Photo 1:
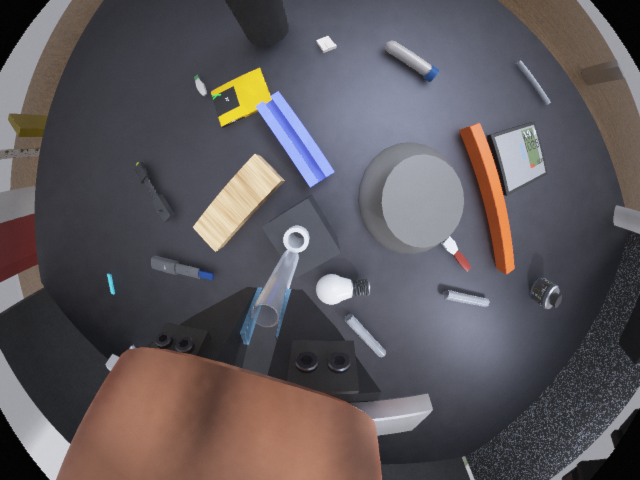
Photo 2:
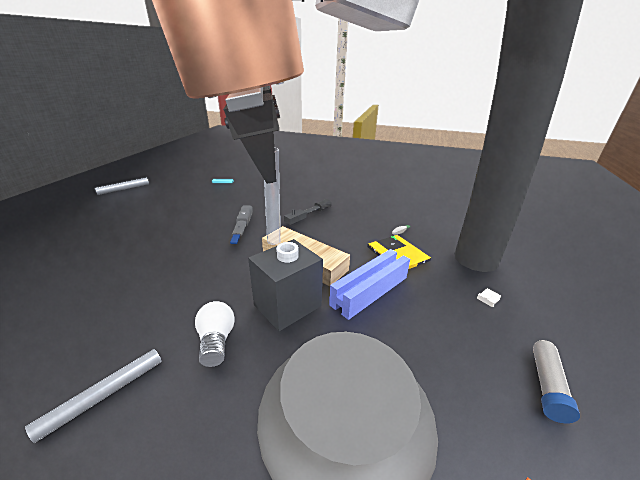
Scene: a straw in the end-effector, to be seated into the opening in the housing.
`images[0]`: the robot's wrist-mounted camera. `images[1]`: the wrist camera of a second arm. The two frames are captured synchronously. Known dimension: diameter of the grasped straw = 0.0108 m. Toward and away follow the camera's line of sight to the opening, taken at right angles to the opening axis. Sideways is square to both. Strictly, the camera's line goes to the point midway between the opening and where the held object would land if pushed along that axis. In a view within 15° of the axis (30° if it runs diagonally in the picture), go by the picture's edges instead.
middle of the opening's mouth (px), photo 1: (295, 240)
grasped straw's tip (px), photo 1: (290, 257)
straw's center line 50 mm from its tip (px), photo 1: (276, 290)
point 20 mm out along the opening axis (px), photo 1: (291, 248)
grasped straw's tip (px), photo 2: (273, 241)
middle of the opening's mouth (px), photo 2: (287, 247)
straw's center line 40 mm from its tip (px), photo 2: (272, 194)
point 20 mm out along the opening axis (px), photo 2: (286, 225)
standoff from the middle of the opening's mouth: 5.2 mm
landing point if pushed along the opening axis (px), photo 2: (274, 246)
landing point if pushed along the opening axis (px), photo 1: (291, 254)

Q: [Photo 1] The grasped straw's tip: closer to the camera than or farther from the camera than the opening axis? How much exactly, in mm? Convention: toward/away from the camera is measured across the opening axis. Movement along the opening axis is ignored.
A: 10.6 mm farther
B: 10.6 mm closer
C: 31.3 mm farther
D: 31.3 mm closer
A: A

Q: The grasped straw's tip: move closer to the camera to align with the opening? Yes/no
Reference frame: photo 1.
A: yes

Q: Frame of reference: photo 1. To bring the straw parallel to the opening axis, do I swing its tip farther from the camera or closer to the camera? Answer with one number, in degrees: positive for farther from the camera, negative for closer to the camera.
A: -1
